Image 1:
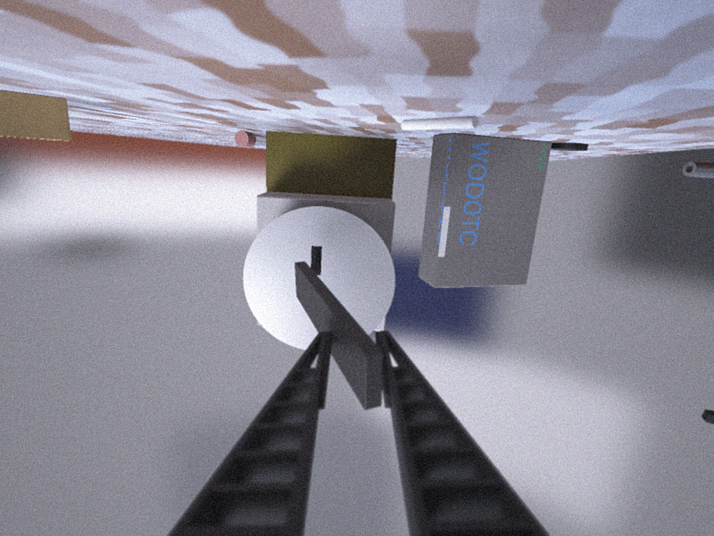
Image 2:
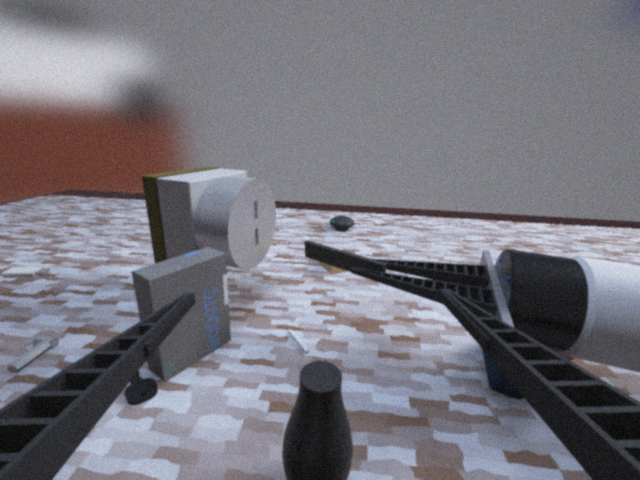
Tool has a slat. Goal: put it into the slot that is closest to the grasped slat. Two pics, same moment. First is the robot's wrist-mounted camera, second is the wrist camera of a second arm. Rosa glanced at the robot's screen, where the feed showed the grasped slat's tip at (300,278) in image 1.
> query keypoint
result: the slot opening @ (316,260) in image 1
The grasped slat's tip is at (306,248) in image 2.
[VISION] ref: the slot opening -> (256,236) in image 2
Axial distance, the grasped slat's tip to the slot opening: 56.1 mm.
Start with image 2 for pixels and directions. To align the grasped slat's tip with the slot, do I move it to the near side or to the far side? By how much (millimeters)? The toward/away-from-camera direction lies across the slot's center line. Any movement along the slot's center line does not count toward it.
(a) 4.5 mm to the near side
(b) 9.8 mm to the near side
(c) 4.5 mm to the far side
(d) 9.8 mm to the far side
a
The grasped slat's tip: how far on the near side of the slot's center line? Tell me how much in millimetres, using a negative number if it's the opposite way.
-4.5
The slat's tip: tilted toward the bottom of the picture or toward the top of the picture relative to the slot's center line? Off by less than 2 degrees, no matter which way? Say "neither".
up
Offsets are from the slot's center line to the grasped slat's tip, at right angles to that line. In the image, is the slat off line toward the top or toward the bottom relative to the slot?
Toward the bottom
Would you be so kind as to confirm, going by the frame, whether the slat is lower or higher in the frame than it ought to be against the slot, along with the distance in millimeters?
Lower, 3.7 mm
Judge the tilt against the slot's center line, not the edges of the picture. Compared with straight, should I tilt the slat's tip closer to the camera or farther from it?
Closer to the camera.
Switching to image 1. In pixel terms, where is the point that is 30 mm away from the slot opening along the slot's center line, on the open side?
(311,274)
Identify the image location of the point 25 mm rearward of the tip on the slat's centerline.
(313,297)
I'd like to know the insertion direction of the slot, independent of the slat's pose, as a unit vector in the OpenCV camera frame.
[-0.01, -0.26, 0.96]
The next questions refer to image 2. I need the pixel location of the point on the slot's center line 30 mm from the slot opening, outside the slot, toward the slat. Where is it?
(282,240)
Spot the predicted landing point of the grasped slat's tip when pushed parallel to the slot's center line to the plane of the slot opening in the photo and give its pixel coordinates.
(258,240)
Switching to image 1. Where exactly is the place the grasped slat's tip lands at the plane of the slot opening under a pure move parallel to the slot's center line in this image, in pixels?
(312,252)
